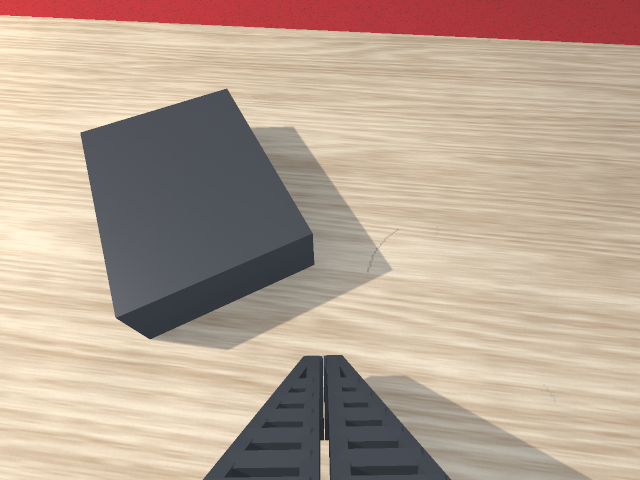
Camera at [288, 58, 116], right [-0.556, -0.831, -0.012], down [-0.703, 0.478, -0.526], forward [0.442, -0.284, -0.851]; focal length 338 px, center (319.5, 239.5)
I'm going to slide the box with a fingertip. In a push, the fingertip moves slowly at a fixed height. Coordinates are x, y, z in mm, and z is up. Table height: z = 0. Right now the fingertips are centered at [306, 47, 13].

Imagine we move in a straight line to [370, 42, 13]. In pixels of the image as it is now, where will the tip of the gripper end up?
[239, 211]

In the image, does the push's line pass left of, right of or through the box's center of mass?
Right of it

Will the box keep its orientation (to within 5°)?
No.
